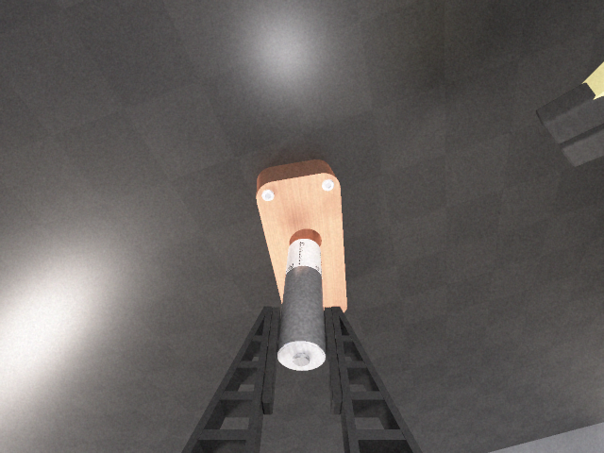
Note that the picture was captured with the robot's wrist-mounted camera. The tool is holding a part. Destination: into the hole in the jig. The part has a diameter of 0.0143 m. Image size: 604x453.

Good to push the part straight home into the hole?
No. Swing the part's tail end 8° right, pivoting on its leading end. Move the part 1 mm right and 5 mm away from the camera. Then guide it straight in.
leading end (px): (304, 251)
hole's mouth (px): (305, 242)
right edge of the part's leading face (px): (320, 249)
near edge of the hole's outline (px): (302, 229)
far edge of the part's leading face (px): (307, 263)
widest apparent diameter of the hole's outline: 33 px
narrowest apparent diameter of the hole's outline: 26 px
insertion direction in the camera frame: [-0.12, -0.54, 0.84]
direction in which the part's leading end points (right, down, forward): [0.03, -0.54, 0.84]
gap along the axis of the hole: 13 mm
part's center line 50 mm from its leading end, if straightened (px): (326, 357)
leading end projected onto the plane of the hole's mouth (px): (300, 234)
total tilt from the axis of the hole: 9°
